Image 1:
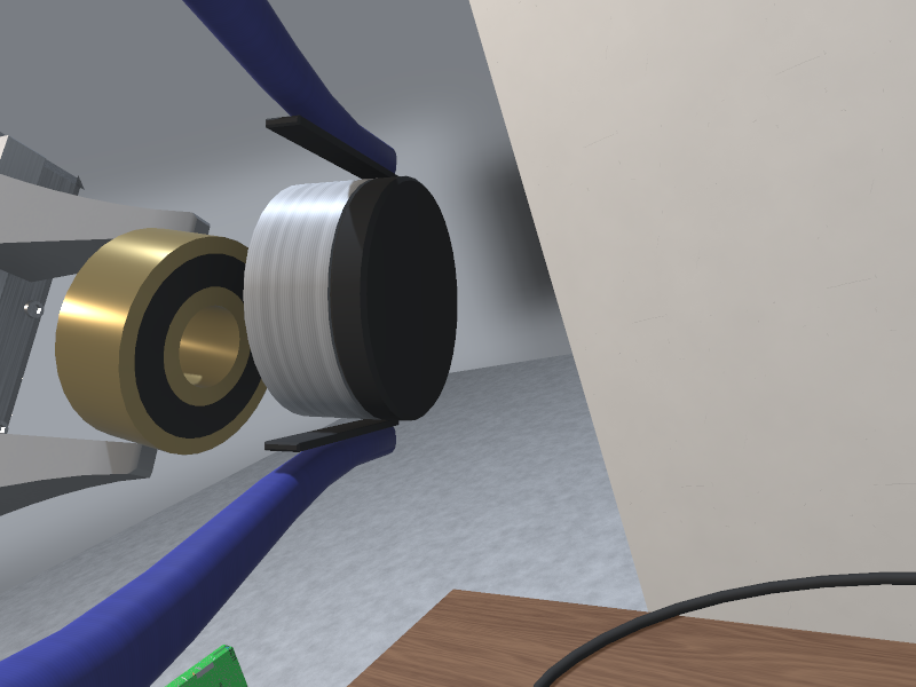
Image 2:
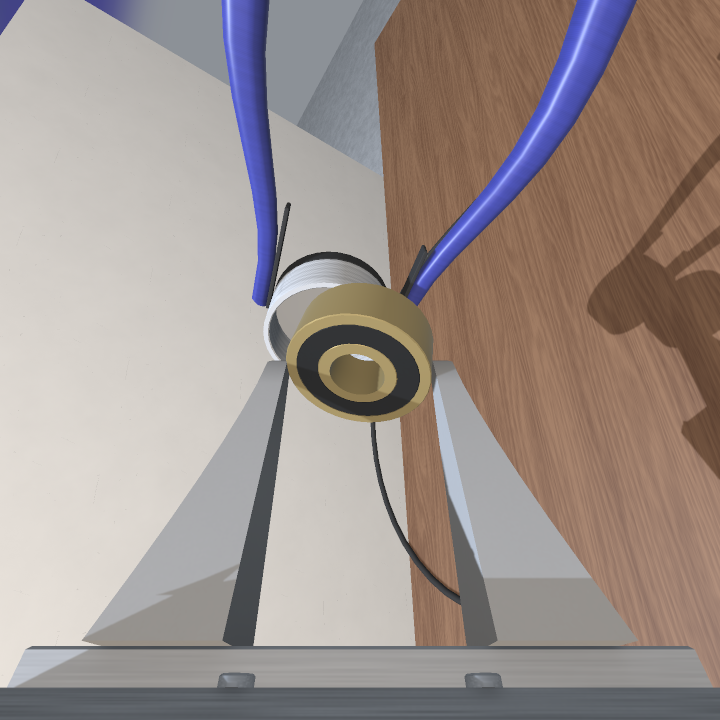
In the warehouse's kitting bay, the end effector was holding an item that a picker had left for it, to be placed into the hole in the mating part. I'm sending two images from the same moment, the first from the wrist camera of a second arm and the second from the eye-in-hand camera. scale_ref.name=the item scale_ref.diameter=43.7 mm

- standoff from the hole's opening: 15 mm
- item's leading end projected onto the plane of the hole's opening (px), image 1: x=274, y=347
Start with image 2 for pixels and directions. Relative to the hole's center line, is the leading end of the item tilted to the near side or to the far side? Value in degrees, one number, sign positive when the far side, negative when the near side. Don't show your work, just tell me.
-1
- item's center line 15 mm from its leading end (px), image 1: x=154, y=334
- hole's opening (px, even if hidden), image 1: x=314, y=301
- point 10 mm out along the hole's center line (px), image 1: x=273, y=302
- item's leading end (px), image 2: x=365, y=341
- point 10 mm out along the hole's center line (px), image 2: x=326, y=357
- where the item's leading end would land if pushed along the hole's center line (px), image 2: x=365, y=316
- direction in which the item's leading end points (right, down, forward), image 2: [0.17, -0.66, 0.73]
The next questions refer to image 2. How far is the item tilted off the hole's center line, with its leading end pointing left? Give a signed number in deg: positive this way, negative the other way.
-10
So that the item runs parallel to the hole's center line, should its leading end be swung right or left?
left
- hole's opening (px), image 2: x=328, y=339
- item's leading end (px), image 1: x=211, y=346
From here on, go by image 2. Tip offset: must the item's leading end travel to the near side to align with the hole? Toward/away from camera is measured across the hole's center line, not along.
no
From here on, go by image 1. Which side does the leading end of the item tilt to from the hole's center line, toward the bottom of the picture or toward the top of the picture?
down
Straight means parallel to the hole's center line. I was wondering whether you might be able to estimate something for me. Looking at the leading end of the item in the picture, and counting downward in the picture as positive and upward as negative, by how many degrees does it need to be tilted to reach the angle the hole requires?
-9°
